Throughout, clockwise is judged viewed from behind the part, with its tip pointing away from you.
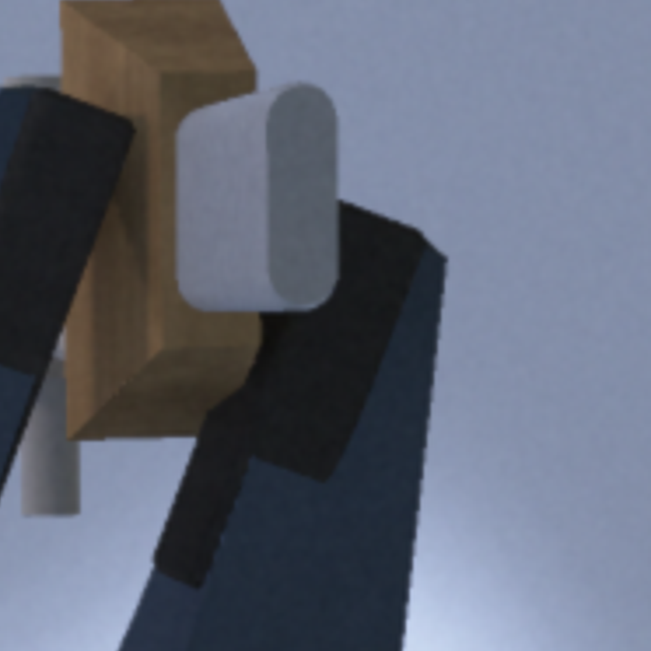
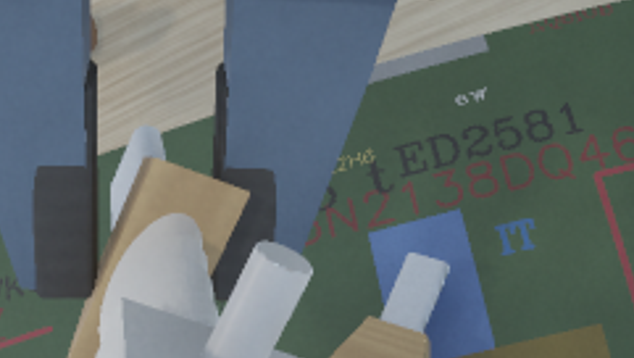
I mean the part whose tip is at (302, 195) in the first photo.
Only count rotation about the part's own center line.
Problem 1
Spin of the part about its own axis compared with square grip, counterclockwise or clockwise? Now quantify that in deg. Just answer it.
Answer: Clockwise, 21.2°
